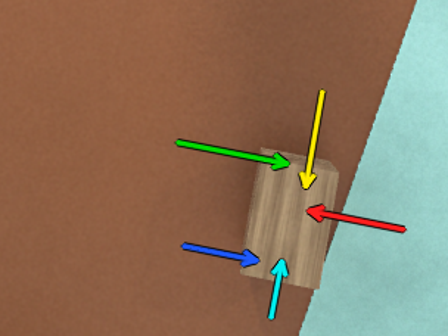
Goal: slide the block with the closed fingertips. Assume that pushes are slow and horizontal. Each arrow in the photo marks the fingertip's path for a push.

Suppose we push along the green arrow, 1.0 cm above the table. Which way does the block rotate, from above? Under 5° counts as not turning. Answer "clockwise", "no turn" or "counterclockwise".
clockwise
